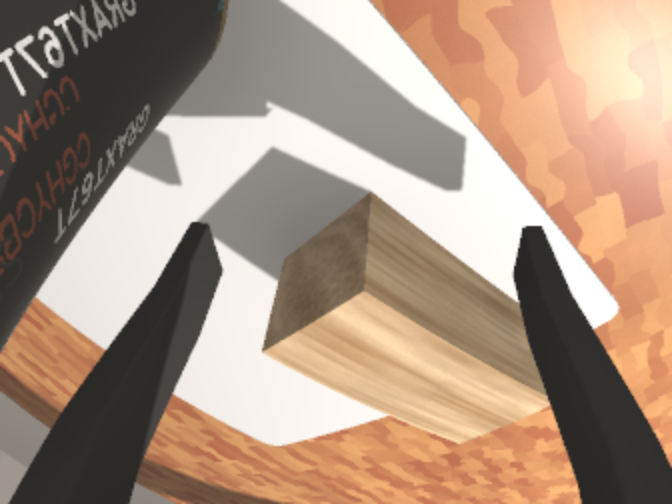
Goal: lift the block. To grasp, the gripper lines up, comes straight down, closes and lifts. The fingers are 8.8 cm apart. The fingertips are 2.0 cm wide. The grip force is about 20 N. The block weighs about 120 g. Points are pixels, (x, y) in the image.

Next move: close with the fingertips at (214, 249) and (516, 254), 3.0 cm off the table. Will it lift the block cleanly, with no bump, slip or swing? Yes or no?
No
